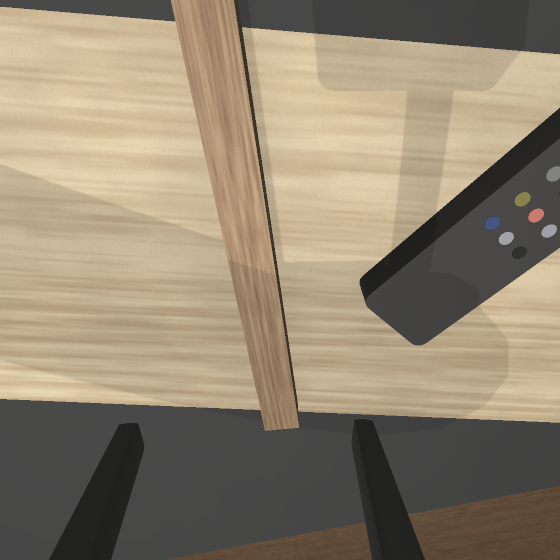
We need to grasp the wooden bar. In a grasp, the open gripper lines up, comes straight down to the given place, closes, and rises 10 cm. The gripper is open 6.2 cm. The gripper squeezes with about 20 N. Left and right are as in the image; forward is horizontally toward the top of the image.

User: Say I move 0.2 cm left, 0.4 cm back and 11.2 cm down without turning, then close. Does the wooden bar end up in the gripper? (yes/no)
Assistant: yes

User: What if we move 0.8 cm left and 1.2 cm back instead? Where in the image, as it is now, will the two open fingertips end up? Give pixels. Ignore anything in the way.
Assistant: (121, 460) and (321, 457)

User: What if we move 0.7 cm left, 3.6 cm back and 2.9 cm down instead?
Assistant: (160, 432) and (316, 430)

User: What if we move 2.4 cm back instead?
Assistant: (154, 483) and (345, 480)

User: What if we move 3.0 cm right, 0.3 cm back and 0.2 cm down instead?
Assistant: (243, 435) and (448, 432)
